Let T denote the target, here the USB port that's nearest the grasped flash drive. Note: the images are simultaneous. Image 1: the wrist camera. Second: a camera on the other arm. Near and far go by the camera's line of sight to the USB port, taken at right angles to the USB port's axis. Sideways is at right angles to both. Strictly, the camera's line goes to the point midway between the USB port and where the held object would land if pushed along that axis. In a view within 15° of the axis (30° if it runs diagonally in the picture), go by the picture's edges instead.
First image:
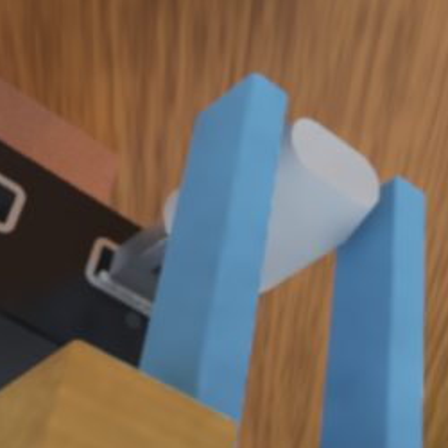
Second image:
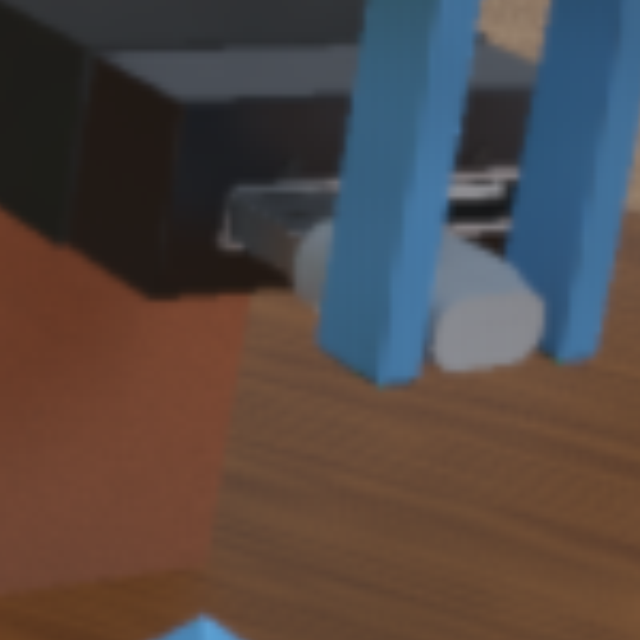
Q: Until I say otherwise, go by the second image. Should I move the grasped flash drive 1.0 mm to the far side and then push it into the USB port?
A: Yes. It's already straight, so go ahead.
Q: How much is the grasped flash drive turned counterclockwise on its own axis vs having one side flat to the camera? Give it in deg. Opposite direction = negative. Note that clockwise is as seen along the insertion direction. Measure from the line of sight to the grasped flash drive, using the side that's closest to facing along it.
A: 28
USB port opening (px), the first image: [141, 285]
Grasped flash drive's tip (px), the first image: [153, 287]
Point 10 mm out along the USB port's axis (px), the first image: [194, 248]
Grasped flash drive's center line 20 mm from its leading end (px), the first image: [265, 211]
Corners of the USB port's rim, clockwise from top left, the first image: [102, 244], [186, 294], [178, 326], [92, 276]
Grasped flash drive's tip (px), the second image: [284, 215]
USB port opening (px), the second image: [283, 215]
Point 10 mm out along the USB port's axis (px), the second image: [343, 250]
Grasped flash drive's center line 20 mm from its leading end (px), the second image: [410, 286]
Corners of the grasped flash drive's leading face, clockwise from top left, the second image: [237, 198], [336, 189], [330, 232], [231, 242]
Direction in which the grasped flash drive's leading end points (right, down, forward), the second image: [-0.46, -0.33, 0.83]
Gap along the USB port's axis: 1.3 mm
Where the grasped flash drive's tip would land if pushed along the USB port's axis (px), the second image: [276, 211]
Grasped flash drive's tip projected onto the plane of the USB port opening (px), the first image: [146, 292]
